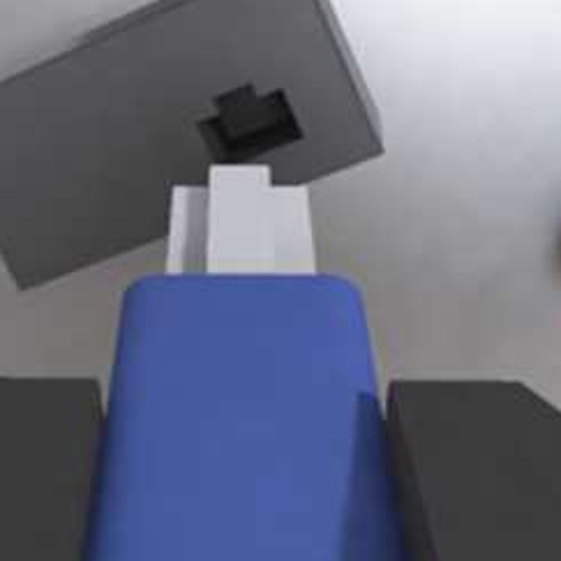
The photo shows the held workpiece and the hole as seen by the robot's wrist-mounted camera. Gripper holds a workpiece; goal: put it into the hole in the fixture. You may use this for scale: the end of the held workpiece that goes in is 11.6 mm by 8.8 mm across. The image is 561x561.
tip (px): (240, 215)
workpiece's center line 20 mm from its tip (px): (242, 377)
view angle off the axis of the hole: 17.0 deg
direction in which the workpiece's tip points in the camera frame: [0.06, -0.51, 0.86]
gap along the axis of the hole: 38.6 mm
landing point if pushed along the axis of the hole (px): (269, 106)
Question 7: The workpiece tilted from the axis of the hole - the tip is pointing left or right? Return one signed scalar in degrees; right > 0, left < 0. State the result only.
-9.6
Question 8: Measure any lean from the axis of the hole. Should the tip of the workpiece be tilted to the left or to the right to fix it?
The tip should be tilted to the right.
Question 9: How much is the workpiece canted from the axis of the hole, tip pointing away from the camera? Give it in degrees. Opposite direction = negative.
-12.8
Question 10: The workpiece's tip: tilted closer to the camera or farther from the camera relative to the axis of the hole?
closer
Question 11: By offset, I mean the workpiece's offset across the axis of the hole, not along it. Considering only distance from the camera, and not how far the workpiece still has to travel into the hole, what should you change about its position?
Move it farther from the camera
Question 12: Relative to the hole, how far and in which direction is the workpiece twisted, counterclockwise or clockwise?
It's twisted 24.3° clockwise.
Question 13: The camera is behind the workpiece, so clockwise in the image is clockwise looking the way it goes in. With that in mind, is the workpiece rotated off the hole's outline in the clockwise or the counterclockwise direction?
It's rotated off in the clockwise direction.
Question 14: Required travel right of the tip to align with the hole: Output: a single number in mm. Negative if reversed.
-1.6
